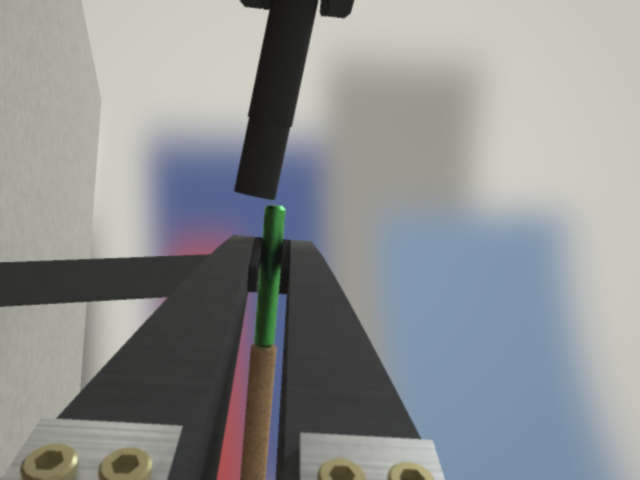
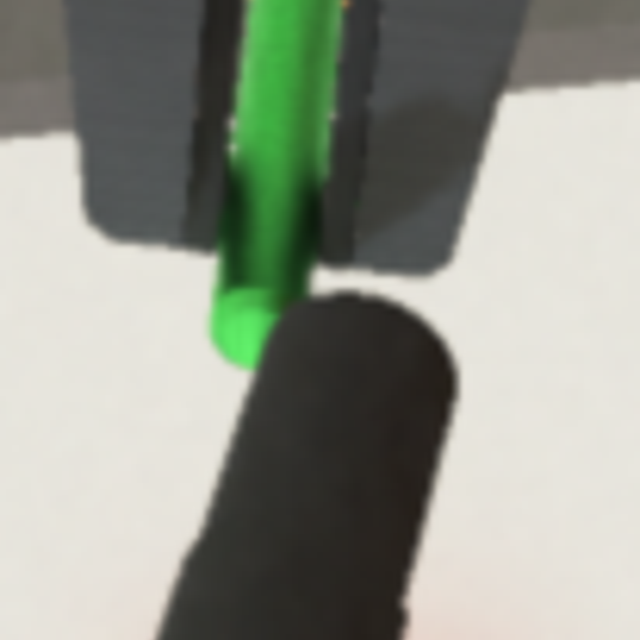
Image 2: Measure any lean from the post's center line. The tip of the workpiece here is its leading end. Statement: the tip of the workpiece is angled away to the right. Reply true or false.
true
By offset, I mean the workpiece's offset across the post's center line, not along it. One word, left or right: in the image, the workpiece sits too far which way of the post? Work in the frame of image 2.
right
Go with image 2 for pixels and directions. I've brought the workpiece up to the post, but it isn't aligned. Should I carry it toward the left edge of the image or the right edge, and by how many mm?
The left edge, 6.6 mm
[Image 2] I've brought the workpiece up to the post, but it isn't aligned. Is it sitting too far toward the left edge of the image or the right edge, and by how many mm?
The right edge, 6.6 mm
